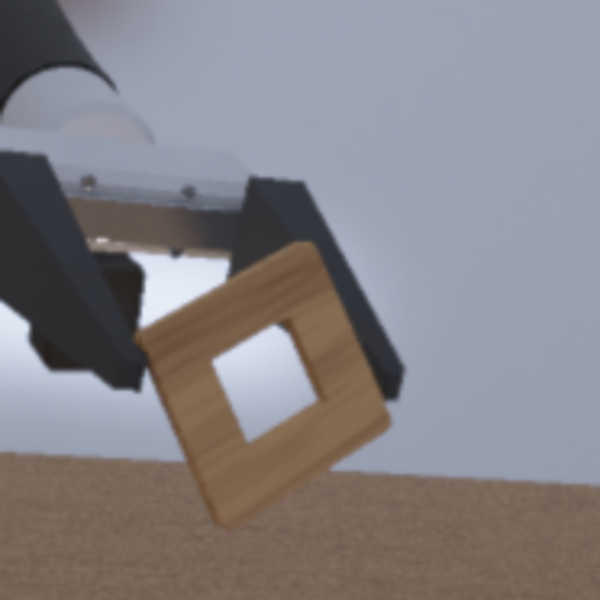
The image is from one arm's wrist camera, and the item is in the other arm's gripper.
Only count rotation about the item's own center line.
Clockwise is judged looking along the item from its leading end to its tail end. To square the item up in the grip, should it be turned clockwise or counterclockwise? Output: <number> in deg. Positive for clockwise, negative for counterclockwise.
30
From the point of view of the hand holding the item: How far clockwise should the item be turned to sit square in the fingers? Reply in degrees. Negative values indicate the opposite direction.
-30
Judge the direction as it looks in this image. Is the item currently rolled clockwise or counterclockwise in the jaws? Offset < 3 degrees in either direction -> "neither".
counterclockwise
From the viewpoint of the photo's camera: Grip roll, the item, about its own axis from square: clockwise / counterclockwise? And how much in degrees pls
30 degrees counterclockwise
